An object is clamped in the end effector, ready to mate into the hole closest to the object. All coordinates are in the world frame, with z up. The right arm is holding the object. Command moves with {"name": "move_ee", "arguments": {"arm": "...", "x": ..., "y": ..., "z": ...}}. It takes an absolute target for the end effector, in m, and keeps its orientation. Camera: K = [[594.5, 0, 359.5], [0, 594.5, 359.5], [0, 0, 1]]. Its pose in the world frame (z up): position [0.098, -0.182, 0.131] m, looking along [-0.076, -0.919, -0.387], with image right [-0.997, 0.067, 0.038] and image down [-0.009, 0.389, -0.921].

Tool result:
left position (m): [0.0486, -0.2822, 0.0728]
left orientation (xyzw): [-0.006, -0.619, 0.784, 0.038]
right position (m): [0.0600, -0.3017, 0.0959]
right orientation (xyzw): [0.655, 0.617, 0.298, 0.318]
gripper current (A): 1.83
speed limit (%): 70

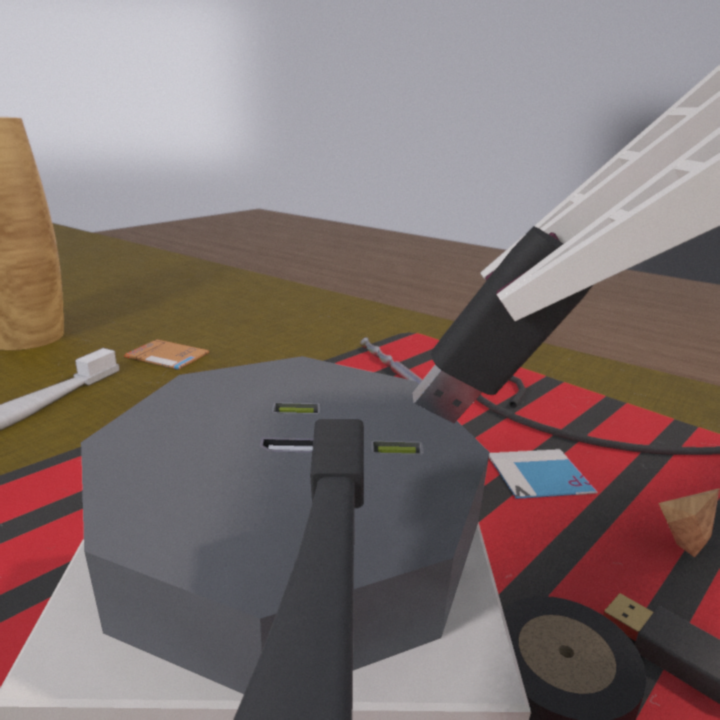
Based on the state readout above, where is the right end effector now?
[0.0600, -0.3017, 0.0959]
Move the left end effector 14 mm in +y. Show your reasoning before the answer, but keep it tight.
Now at [0.0486, -0.2822, 0.0728]
Move by [0.0000, 0.0140, 0.0000]
x: 0.0486 + 0.0000 = 0.0486
y: -0.2822 + 0.0140 = -0.2682
z: 0.0728 + 0.0000 = 0.0728
So: {"name": "move_ee", "arguments": {"arm": "left", "x": 0.0486, "y": -0.2682, "z": 0.0728}}
